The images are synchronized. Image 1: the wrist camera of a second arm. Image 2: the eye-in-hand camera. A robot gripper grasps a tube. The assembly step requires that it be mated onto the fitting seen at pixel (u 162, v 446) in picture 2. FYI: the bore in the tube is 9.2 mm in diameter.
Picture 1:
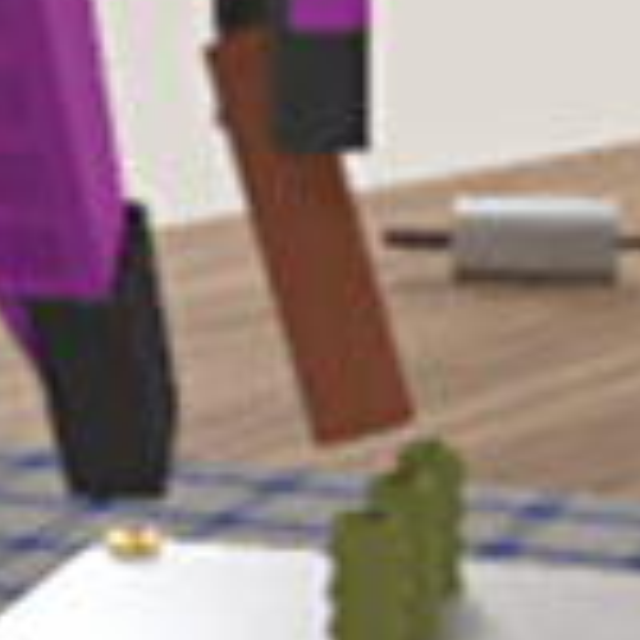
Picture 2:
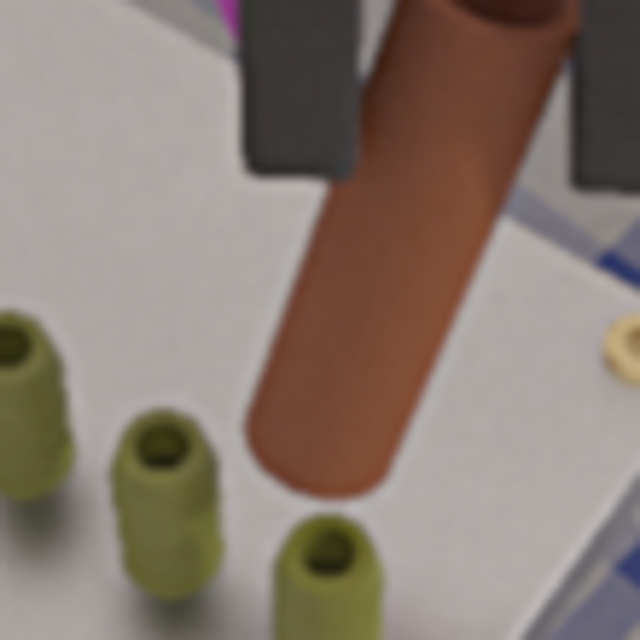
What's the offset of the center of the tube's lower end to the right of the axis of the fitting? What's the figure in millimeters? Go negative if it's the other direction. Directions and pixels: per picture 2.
12

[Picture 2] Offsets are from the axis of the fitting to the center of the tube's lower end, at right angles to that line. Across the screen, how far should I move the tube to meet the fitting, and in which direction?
12 mm to the left

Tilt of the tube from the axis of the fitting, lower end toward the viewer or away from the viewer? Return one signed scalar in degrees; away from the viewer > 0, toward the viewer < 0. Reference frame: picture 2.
-11

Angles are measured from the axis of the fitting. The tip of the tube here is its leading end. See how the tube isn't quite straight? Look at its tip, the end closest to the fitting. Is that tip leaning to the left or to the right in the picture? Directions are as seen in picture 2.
Left

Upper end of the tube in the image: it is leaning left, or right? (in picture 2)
right

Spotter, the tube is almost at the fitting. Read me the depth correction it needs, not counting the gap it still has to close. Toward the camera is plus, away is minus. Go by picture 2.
-1 mm

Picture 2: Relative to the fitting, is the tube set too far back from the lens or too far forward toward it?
Too far forward toward the lens, 1 mm.

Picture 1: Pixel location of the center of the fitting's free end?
(400, 479)

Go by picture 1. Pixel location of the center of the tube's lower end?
(366, 434)

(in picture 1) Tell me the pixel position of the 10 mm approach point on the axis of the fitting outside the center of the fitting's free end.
(400, 387)

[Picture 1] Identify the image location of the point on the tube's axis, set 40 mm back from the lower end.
(266, 82)

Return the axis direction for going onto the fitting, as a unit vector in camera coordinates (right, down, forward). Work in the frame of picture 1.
[-0.01, 0.96, 0.26]

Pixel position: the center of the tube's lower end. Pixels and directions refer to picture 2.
(318, 442)

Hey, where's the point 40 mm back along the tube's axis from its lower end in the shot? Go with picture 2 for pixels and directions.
(474, 45)

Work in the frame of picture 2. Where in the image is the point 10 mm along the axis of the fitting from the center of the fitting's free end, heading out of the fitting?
(156, 379)

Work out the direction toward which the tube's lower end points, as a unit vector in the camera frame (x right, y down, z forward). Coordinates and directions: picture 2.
[-0.24, 0.71, 0.66]

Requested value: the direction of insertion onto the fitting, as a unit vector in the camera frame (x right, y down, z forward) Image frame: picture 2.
[0.01, 0.58, 0.82]

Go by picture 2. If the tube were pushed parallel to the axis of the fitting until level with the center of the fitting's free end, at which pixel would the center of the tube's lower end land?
(318, 456)

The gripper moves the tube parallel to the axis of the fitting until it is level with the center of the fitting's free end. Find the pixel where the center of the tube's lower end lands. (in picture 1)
(366, 454)

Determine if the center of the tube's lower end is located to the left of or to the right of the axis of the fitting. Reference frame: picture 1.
Left

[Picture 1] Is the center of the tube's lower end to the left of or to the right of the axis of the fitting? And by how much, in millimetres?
Left, 4 mm
